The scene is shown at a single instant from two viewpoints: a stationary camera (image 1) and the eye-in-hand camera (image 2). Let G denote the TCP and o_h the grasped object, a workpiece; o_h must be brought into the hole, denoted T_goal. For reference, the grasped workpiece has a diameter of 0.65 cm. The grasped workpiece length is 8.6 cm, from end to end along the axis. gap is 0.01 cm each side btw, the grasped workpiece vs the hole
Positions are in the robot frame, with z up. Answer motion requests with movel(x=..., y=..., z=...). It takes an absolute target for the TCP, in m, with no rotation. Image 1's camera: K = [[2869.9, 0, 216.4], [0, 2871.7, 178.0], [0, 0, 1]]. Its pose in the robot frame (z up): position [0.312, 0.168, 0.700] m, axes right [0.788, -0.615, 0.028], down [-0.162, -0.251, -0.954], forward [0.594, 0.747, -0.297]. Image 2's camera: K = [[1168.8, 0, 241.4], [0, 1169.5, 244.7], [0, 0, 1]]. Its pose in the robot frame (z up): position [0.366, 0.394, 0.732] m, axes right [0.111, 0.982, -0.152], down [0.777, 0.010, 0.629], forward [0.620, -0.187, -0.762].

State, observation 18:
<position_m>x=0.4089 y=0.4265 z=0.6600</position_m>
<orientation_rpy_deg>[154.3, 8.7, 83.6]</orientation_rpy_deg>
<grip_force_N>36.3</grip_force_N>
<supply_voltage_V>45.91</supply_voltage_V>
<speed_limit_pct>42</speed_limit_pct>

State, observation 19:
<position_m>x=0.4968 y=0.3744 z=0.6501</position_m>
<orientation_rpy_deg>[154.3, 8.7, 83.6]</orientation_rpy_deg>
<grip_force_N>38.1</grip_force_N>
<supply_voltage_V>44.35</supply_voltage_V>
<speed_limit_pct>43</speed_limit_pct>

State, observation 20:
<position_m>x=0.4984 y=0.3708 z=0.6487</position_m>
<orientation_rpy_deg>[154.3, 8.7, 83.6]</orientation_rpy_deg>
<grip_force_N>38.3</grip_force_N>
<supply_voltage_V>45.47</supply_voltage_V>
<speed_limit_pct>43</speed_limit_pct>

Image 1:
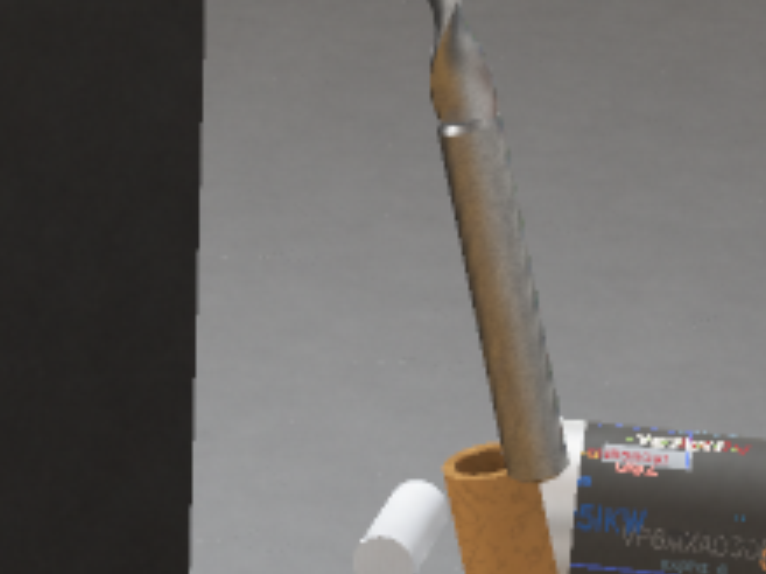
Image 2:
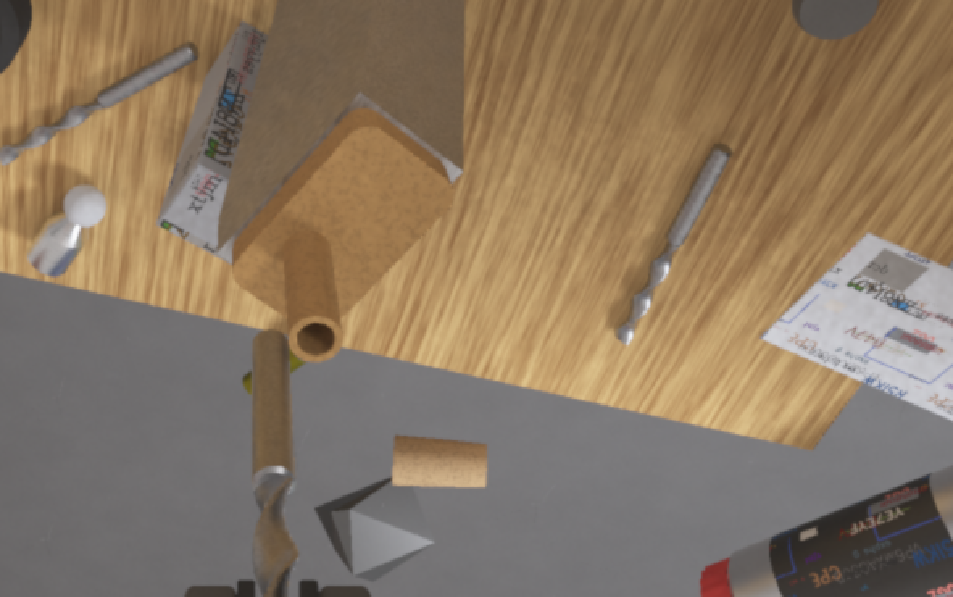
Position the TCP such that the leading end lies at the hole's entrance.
movel(x=0.4987, y=0.3787, z=0.6472)
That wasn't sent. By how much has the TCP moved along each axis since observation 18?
x=0.0895 y=-0.0557 z=-0.0113
